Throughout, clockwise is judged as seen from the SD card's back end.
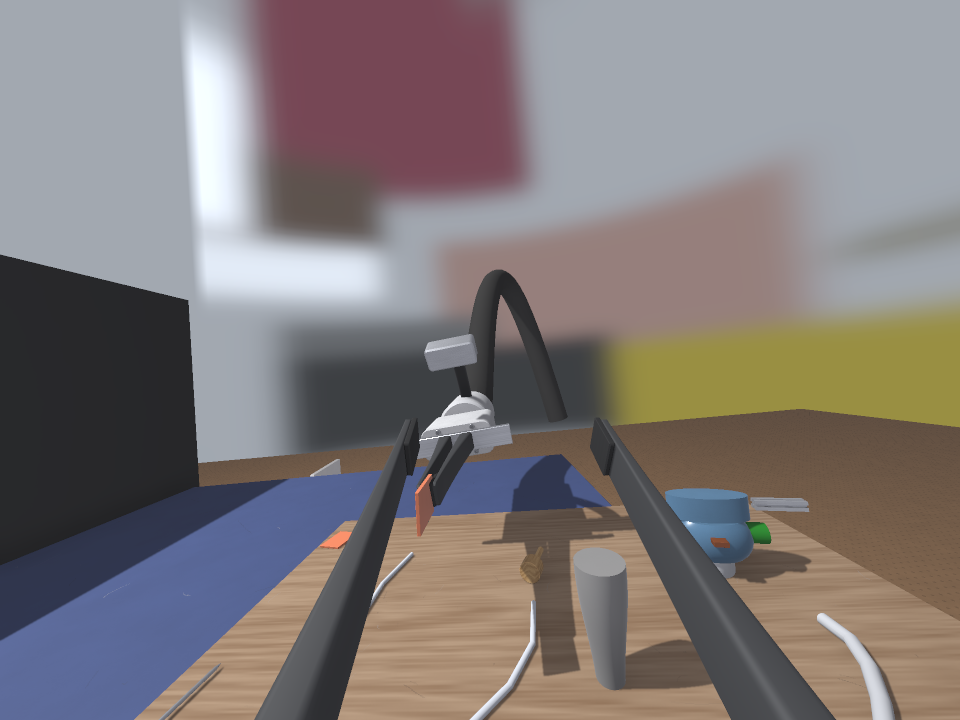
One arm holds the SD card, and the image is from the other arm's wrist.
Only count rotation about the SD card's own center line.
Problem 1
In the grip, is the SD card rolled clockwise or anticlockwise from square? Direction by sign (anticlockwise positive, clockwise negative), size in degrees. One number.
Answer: 7
